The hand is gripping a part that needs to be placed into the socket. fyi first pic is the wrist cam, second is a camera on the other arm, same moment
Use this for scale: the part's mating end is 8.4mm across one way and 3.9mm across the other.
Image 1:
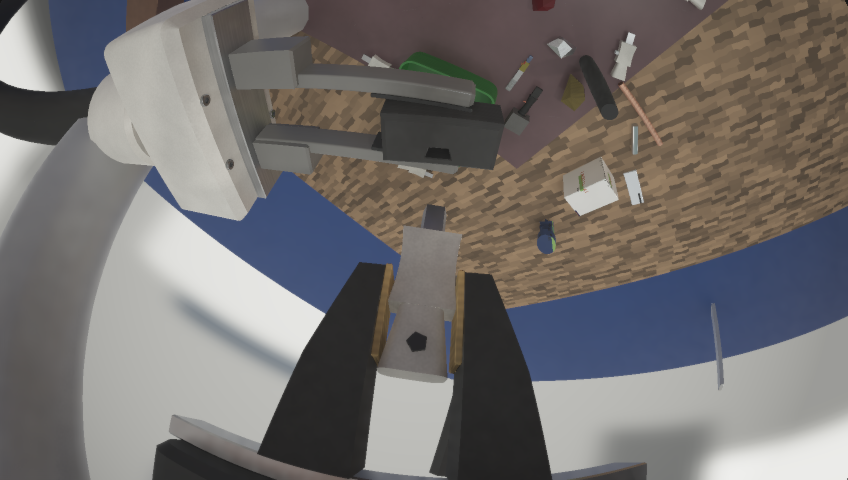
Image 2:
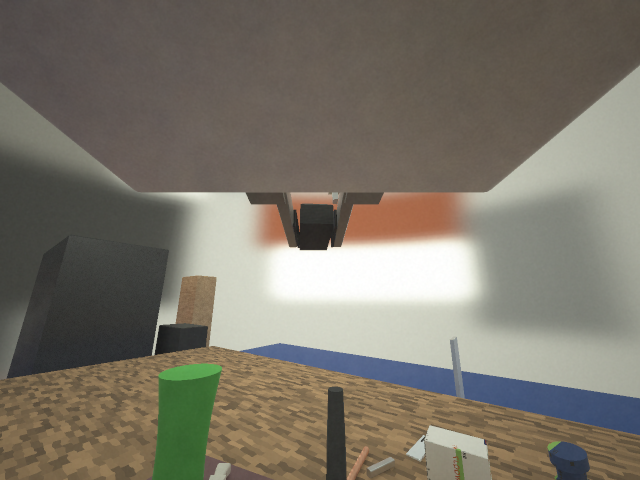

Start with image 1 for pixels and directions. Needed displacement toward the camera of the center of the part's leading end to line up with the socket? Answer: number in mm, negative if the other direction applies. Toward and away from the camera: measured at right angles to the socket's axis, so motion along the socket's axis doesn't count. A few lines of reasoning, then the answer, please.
Image 1: tip at (435, 208), socket at (438, 153)
Image 2: tip at (335, 201), socket at (320, 218)
Let g be the gap along the axis, d the offset away from image 1's camera, and s the offset to the right in image 1
s ≈ 0.7 mm
In image 1 it looks 19.4 mm out along the axis: 0.61 g + 0.79 d = 19.4
In image 2 it looks 13.0 mm out along the axis: 0.86 g - 0.05 d - 0.51 s = 13.0
Solving: g = 16.2 mm, d = 12.0 mm
Answer: 12.0
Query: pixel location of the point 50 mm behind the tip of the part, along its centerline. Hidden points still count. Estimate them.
(415, 348)
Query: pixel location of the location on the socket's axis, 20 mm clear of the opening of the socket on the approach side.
(434, 192)
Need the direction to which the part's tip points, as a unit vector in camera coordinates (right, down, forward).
[0.13, -0.80, 0.58]
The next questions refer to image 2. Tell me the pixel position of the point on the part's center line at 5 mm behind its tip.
(335, 196)
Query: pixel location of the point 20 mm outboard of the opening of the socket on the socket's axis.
(319, 196)
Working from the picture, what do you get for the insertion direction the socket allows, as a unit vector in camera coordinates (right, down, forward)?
[0.02, 0.90, -0.43]
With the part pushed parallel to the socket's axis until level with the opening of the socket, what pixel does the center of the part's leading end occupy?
(336, 219)
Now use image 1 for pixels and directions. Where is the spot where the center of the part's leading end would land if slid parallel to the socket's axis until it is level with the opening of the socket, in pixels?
(438, 178)
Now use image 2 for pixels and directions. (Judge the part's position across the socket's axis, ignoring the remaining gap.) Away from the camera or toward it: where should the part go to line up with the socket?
Toward it
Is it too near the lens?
No
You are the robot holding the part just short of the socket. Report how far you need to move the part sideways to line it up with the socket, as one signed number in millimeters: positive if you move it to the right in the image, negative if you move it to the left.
-11.8 mm
